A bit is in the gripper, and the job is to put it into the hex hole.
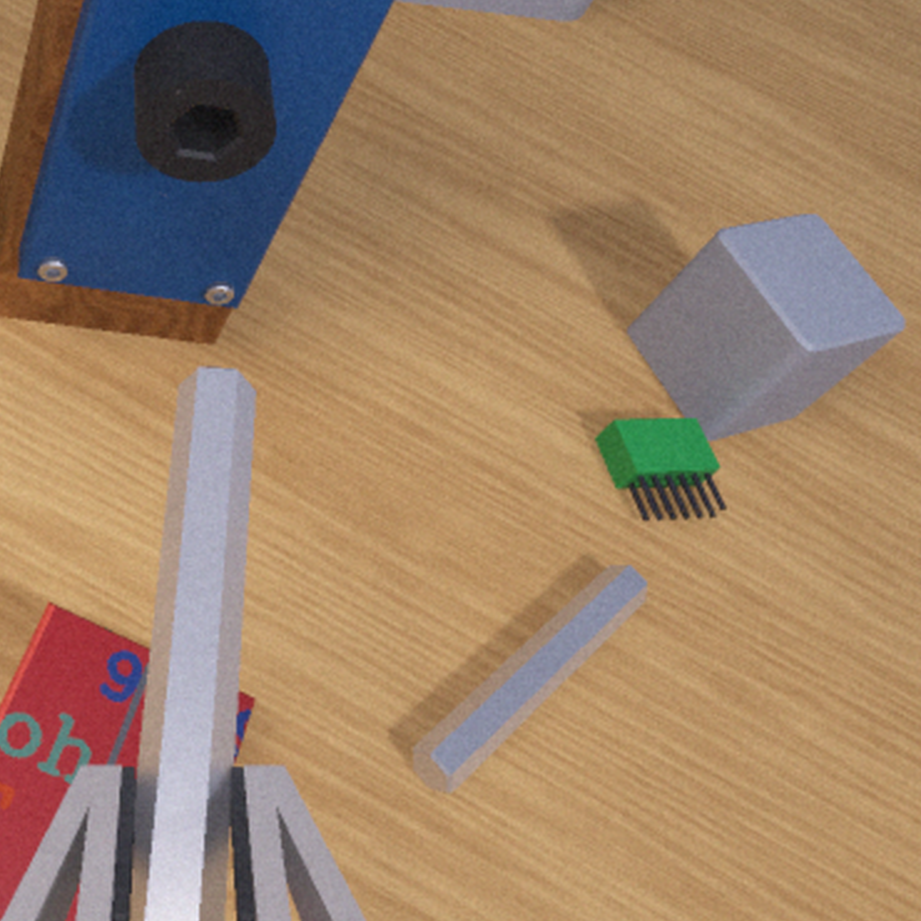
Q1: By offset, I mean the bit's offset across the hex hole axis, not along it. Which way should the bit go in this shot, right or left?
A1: It should go right.
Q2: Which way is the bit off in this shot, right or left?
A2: It's off to the left.
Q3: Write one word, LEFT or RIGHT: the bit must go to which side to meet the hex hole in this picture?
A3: RIGHT
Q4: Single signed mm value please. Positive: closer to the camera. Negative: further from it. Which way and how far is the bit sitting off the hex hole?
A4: 1.1
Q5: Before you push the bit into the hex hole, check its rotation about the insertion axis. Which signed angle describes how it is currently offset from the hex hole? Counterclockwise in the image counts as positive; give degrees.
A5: +16°
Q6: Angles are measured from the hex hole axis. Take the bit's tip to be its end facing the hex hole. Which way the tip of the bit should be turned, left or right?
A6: It should be turned to the left.
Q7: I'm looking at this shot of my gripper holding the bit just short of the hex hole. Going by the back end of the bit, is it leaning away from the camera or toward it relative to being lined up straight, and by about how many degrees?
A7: Toward the camera, 2°
